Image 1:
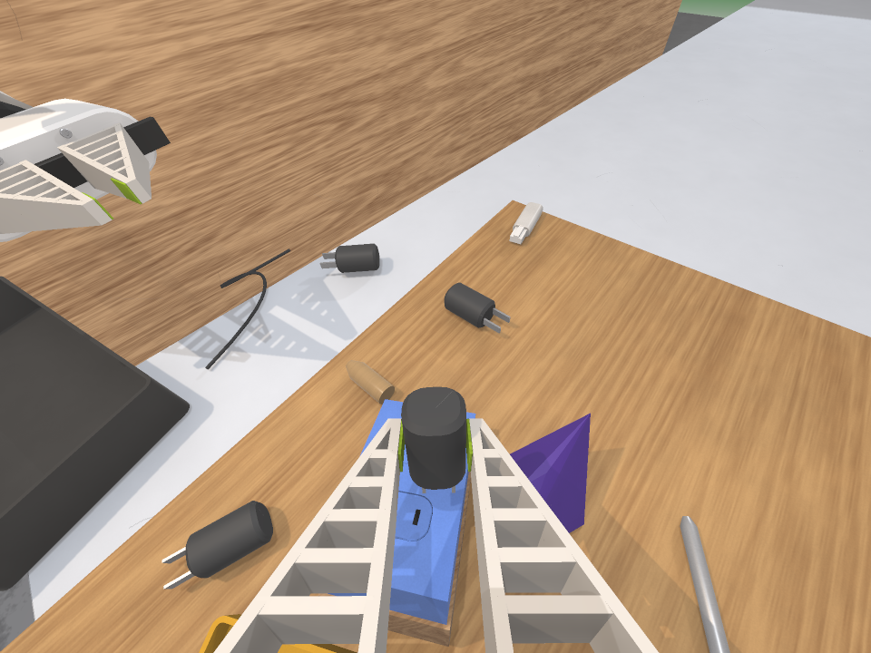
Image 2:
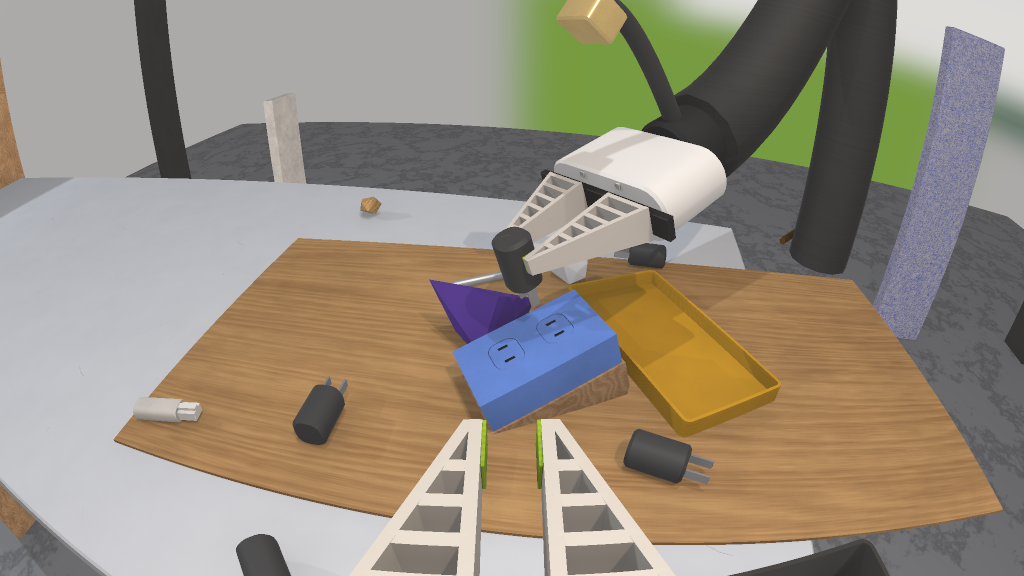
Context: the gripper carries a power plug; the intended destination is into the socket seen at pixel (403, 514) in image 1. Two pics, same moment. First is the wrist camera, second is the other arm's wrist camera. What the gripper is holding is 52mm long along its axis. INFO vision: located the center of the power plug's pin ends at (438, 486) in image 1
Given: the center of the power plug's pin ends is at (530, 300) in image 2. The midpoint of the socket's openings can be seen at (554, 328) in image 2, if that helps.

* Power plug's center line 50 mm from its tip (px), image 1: (433, 409)
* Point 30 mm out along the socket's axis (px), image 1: (399, 476)
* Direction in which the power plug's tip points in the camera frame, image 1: [0.04, 0.81, 0.58]
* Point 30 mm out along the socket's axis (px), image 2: (543, 293)
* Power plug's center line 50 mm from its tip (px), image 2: (511, 239)
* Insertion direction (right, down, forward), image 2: [0.28, 0.75, 0.59]
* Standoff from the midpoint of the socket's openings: 18 mm
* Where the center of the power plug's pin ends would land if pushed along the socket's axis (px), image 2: (536, 319)
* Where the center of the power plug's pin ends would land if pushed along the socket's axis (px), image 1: (438, 507)
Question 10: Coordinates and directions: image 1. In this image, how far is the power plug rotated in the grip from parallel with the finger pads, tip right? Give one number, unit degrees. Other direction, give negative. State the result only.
+2.4
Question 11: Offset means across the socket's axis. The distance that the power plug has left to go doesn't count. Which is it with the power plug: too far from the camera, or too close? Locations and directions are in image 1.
Too far from the camera, 2 mm.
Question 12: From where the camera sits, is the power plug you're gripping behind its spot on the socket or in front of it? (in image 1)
Behind
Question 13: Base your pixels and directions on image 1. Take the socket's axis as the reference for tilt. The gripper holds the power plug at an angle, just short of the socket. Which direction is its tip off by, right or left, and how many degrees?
Right, 2.4 degrees
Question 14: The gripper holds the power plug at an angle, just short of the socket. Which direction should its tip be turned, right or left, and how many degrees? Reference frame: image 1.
Left, 2.4 degrees
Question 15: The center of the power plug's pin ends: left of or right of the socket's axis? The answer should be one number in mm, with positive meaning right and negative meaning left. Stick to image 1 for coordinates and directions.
+17
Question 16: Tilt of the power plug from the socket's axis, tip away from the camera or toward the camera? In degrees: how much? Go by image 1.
Away, 0.4°
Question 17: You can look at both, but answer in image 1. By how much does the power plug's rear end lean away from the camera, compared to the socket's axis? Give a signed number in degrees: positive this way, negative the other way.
-0.4
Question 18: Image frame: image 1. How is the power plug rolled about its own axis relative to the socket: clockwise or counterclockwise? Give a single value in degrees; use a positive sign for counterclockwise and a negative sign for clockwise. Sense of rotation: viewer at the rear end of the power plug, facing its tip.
+11.9
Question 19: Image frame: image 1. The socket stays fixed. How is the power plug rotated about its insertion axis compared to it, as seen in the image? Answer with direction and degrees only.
counterclockwise 11.9 degrees
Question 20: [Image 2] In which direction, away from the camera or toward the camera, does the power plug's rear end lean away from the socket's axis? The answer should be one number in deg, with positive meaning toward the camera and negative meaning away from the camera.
+1.9
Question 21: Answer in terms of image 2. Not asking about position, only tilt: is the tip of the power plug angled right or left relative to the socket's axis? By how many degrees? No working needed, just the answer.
Left, 1.5°
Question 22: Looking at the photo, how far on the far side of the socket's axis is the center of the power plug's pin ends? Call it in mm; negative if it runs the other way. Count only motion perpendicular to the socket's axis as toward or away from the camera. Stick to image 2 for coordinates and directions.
+14
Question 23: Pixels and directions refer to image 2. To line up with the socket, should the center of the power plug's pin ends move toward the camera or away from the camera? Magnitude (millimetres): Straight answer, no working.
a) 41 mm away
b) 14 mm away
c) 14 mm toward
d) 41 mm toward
c
